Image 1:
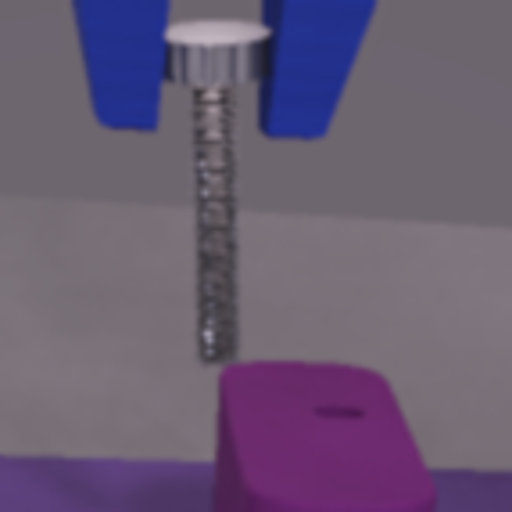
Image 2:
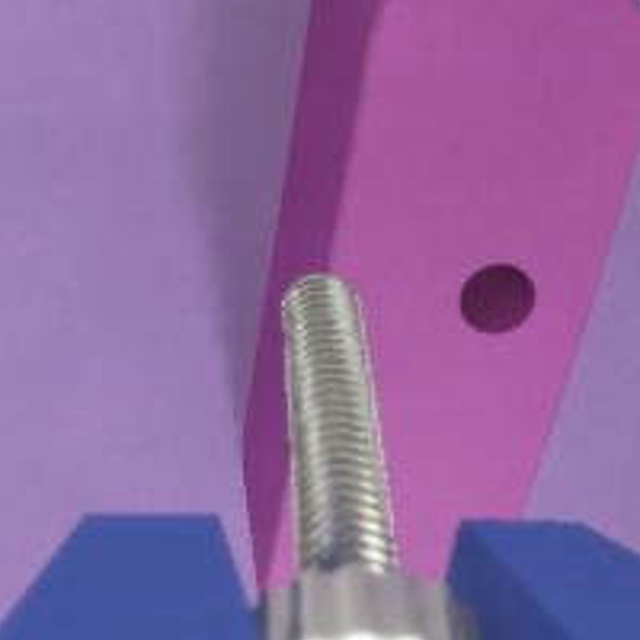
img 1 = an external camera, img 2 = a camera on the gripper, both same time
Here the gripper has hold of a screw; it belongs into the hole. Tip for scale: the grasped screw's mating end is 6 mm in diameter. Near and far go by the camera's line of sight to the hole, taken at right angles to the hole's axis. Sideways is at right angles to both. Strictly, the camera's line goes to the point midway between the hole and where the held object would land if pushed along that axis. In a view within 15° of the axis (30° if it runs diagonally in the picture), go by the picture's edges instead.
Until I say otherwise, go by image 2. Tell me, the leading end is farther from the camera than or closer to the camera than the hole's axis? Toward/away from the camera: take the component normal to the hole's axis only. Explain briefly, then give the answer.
Image 2: leading end at (320, 304), hole at (497, 299)
Image 1: leading end at (217, 360), hole at (339, 412)
Let g be the gap along the axis, d the offset away from image 2's camera, and s the offset to the right in image 2
s ≈ -13.3 mm
In image 2 it looks -6.0 mm out along the axis: 0.52 g + 0.85 d + 0.11 s = -6.0
In image 1 it looks 5.8 mm out along the axis: 0.97 g - 0.19 d + 0.15 s = 5.8
Solving: g = 6.2 mm, d = -9.2 mm
Answer: closer
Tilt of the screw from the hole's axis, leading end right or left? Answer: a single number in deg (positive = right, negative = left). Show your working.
Leading end at (320, 304)
30 mm back along its center line: (347, 575)
If it were straight, that would be at (388, 551)
The difference has a component of 47.7 px left
At about 17.33 px/mm, that's 47.7 / 17.33 = 2.8 mm
Its rear end leans asin(2.8 / 30) = 5° that way, so its leading end points right
Answer: 5
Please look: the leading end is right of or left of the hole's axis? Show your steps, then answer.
Leading end at (320, 304), hole at (497, 299)
Gap along the axis ≈ 6.2 mm
Pushed straight in, it lands at (310, 269)
Its miss has a component of 160.1 px left
Scale that way ≈ 12.01 px/mm
Offset = 160.1 / 12.01 = 13.3 mm
Answer: left
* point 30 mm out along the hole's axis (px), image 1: (353, 179)
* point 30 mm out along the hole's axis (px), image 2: (609, 518)
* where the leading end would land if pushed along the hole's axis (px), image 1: (215, 407)
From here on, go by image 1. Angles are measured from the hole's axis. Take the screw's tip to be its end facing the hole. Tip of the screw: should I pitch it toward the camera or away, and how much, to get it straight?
Toward, 4°
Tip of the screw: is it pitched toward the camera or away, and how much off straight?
Away, 4°
